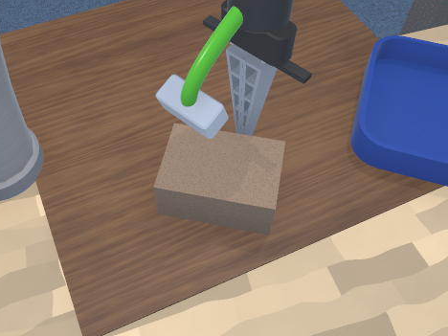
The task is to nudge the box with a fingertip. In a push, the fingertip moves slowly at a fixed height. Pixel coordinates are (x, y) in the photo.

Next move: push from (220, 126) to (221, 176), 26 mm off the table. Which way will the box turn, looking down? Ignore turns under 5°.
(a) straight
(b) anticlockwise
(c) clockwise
a
